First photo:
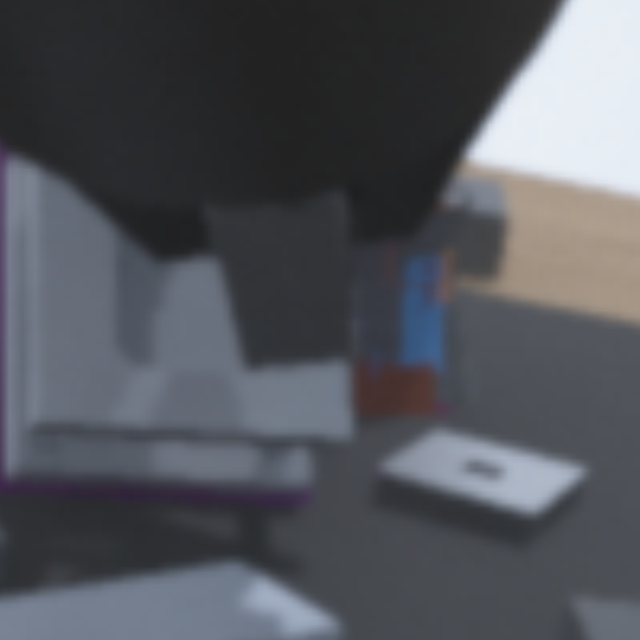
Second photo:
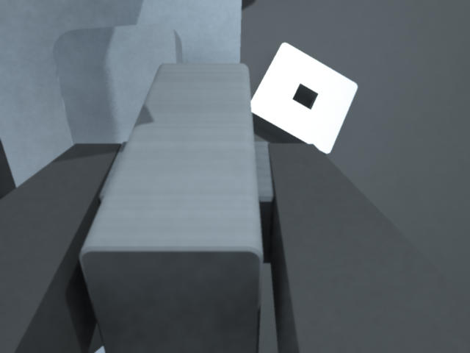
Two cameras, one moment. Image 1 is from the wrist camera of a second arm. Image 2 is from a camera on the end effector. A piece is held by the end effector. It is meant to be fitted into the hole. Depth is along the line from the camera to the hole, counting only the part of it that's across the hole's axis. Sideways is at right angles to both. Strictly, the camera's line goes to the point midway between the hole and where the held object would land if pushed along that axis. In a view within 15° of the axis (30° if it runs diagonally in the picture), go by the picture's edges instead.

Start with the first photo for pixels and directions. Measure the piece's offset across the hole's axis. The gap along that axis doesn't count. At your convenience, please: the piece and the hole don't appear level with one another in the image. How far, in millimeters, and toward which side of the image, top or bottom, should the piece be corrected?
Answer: Toward the top, 3 mm
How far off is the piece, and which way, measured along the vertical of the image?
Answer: 3 mm toward the bottom
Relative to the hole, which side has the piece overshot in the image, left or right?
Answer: Right
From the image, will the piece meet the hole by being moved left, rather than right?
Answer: Yes
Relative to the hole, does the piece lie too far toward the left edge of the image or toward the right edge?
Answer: It lies too far toward the right edge.
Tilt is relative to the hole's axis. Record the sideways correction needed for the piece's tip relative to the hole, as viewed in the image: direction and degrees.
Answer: Left, 20.4°
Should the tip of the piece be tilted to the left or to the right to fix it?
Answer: The tip should be tilted to the left.
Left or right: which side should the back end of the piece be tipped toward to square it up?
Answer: Right
